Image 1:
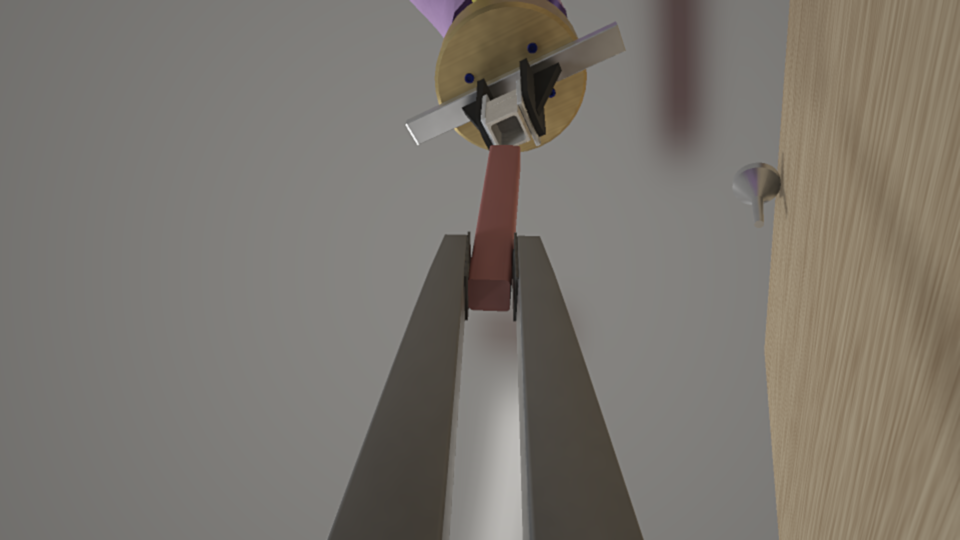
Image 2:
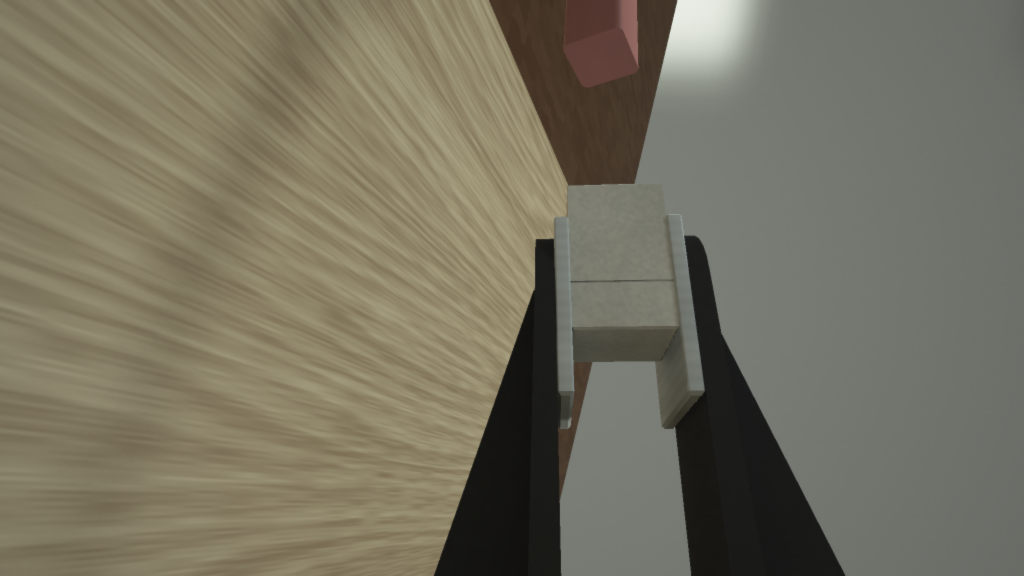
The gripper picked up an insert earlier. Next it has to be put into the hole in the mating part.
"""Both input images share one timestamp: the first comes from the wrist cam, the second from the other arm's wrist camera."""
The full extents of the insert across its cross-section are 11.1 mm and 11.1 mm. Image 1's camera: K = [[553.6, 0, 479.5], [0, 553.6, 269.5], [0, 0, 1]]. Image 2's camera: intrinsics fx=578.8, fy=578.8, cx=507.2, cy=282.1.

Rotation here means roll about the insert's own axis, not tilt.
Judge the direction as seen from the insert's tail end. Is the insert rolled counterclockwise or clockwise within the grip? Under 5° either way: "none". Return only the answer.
none
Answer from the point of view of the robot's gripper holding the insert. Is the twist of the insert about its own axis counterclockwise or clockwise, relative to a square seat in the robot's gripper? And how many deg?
counterclockwise, 2.5°
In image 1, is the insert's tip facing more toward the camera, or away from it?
away
